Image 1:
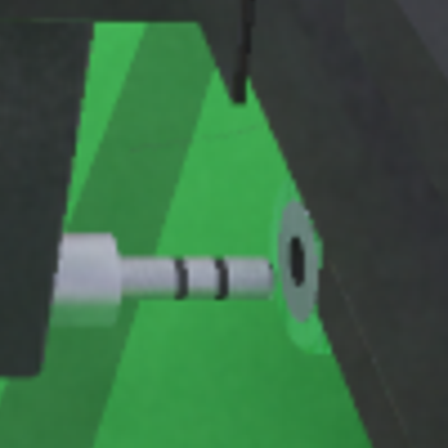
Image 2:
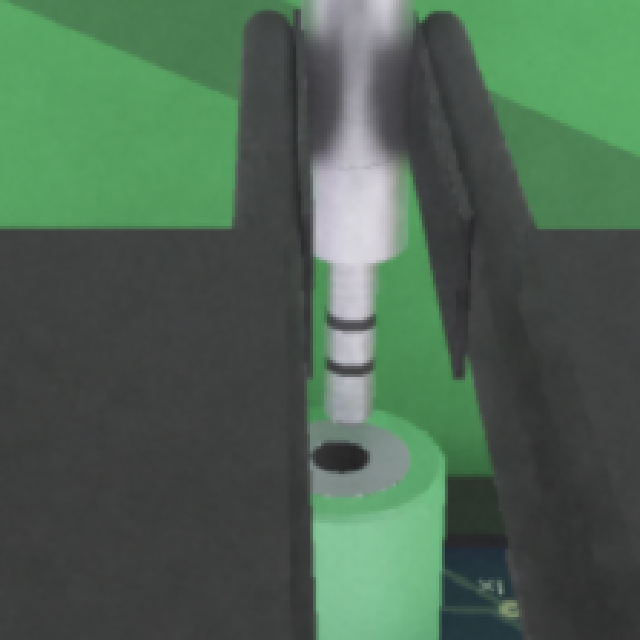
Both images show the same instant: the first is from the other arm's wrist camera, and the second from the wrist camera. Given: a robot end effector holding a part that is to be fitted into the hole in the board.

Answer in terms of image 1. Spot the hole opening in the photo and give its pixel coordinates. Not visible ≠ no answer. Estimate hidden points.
(297, 260)

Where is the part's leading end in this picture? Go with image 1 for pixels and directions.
(270, 278)

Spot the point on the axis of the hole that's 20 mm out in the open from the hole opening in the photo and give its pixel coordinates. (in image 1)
(64, 259)

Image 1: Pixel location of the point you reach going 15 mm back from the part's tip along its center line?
(98, 278)

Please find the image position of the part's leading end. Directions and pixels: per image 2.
(348, 416)

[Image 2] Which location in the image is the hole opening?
(340, 457)

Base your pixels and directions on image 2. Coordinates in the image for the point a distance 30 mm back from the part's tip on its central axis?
(357, 21)

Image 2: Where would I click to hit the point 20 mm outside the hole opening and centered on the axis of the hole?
(345, 198)

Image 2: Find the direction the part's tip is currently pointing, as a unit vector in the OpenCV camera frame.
[-0.01, 0.95, 0.30]

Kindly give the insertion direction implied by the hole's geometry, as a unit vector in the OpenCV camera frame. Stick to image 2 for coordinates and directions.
[-0.01, 0.95, 0.30]

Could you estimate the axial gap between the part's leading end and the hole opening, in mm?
1.7 mm

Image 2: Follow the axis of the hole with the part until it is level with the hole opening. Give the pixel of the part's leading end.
(348, 437)

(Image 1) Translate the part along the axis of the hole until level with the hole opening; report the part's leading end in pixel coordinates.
(290, 278)

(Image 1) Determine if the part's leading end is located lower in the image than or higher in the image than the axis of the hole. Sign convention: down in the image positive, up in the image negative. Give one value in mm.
1.5

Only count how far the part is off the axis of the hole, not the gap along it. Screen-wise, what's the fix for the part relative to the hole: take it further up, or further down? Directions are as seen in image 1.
Take it further up on the screen.

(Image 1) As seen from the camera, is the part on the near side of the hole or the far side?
far

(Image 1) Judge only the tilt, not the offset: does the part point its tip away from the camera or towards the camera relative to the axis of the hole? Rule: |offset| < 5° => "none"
none

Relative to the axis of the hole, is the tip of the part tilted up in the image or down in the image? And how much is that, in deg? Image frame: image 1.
0.0°

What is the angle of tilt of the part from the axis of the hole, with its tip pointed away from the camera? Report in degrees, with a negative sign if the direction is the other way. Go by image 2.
0.0
